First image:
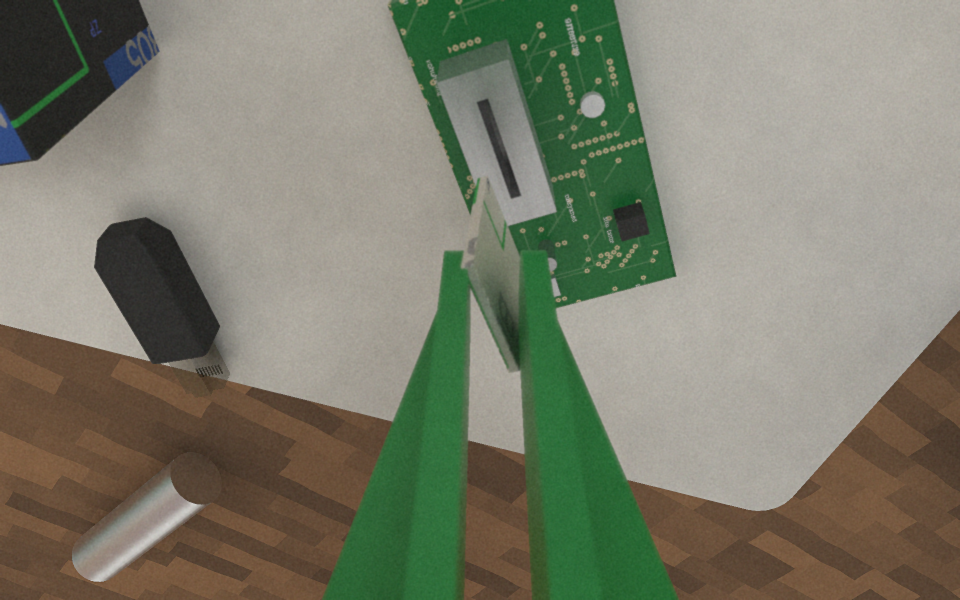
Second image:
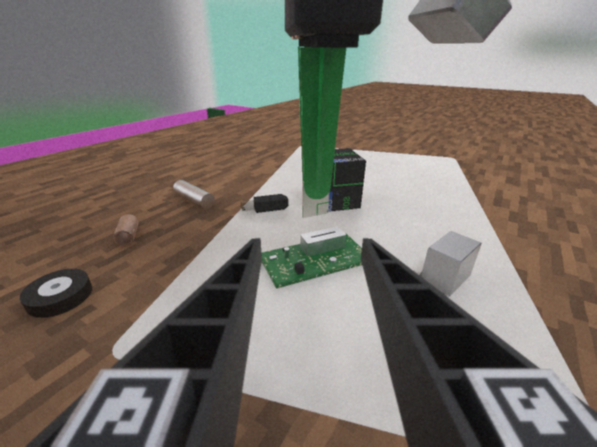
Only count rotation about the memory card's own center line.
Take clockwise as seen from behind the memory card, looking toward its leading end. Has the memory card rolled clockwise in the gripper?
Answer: No

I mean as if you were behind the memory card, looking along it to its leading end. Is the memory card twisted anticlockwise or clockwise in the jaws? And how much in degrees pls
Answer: 20.0° anticlockwise
